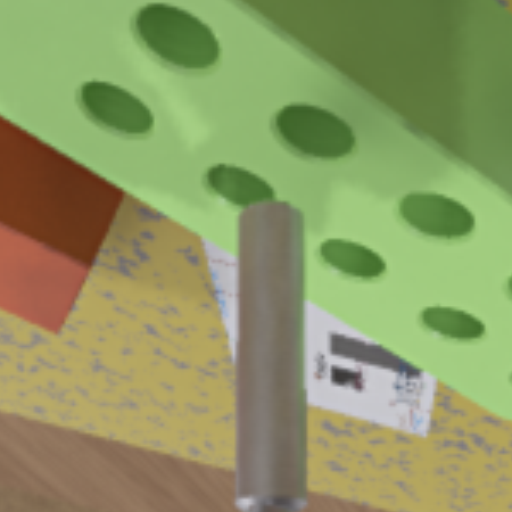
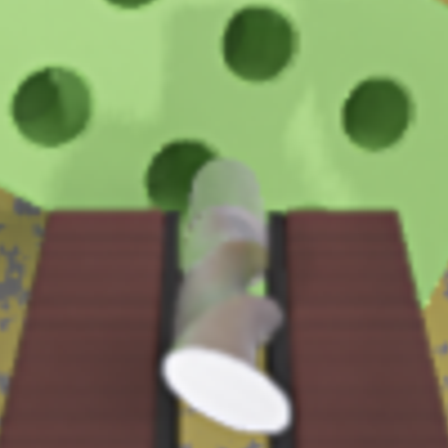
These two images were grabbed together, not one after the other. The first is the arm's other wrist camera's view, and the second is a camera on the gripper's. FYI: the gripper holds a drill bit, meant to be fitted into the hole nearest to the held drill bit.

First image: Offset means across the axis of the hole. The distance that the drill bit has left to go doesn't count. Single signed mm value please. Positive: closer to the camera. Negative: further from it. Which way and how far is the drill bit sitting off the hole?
-1.3

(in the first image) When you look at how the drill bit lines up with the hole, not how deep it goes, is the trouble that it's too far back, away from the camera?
Yes

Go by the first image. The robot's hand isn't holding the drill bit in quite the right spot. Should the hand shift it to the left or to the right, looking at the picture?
It should shift it to the right.

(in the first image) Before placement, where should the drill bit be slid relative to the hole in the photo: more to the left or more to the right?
It should be slid more to the right.

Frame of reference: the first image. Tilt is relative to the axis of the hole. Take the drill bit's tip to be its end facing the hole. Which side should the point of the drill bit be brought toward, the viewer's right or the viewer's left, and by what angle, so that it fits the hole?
The viewer's right, 19.2°

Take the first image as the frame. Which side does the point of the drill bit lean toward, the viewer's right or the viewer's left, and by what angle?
The viewer's left, 19.2°
